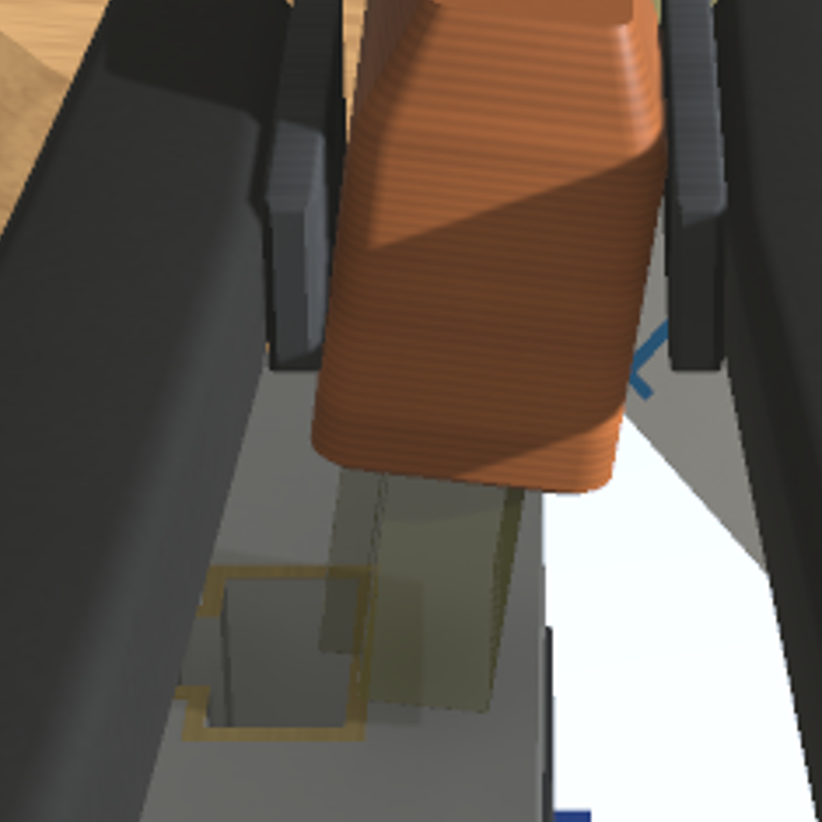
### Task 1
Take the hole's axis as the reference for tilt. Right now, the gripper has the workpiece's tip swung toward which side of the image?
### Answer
Left
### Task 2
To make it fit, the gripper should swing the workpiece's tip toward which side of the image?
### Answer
Right
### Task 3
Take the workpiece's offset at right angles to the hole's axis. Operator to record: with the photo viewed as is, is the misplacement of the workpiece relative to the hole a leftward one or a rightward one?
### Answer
Rightward
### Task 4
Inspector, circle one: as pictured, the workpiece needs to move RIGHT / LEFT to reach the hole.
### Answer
Left
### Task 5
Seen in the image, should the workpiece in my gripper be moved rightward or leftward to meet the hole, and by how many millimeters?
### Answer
Leftward, 7 mm
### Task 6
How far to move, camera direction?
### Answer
2 mm away from the camera.
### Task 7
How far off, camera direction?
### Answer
2 mm too close to the camera.
